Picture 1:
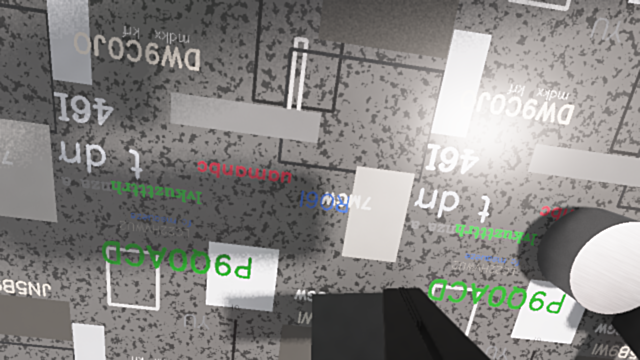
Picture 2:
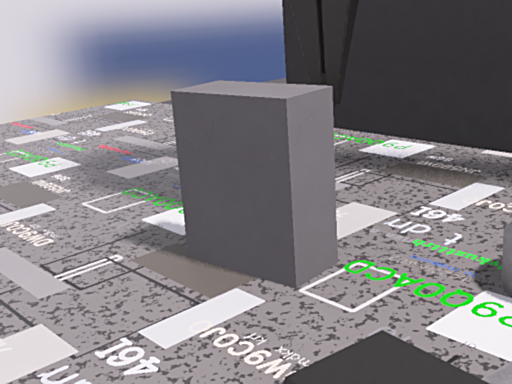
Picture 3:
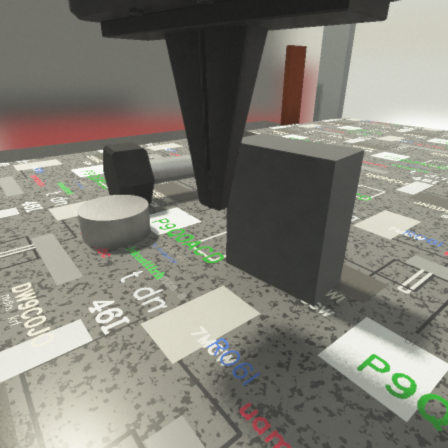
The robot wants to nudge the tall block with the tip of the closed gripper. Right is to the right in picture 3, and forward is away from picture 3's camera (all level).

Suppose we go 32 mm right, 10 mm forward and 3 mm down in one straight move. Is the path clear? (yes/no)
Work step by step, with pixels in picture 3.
Path of the gripper's tip: (213, 206) to (281, 203)
Height above the table: 63 mm to 60 mm
Nothing is in the way.
Answer: yes
